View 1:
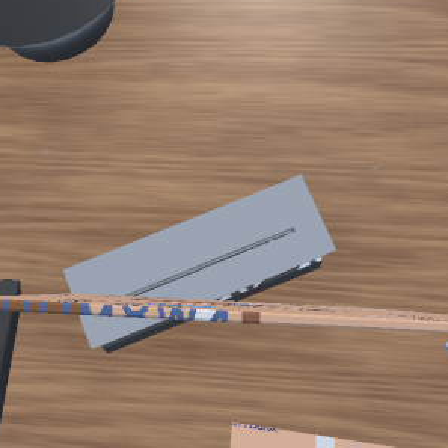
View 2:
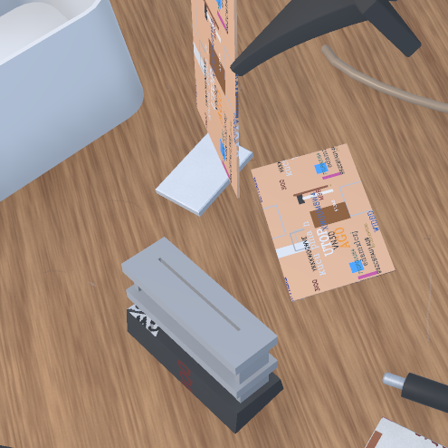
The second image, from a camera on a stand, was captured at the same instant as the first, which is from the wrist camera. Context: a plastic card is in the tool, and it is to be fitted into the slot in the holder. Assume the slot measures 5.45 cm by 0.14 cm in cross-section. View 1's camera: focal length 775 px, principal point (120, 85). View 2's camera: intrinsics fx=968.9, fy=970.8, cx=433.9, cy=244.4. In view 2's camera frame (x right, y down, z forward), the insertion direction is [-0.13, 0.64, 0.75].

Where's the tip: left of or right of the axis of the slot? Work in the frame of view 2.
Right
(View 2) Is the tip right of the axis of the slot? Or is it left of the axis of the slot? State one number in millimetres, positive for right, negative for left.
+11.9
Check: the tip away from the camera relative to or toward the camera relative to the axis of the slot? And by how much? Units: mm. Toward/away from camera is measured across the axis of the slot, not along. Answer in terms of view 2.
Away, 3.0 mm
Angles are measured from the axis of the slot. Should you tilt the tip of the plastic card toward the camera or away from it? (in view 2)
away
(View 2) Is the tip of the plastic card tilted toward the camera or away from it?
toward
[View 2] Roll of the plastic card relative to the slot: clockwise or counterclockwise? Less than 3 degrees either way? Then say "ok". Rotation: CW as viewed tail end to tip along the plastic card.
Clockwise
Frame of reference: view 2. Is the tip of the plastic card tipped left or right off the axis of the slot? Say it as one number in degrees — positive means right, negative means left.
-1.0
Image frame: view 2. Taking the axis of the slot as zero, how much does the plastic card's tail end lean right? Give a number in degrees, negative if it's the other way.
+1.0
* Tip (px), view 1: (218, 302)
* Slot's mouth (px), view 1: (208, 263)
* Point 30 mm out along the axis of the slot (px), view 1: (211, 256)
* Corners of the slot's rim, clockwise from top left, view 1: (124, 295), (290, 228), (292, 232), (126, 299)
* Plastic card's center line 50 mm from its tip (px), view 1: (249, 309)
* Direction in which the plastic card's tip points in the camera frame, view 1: [0.04, 0.25, 0.97]
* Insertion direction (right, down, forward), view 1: [0.09, 0.28, 0.96]
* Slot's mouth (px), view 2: (198, 293)
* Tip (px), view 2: (217, 151)
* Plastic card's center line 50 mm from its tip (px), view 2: (213, 42)
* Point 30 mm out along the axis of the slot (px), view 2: (194, 250)
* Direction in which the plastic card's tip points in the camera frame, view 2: [-0.13, 0.68, 0.72]
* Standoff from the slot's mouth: 84.1 mm
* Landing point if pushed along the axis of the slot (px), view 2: (225, 286)
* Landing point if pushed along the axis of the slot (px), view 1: (209, 307)
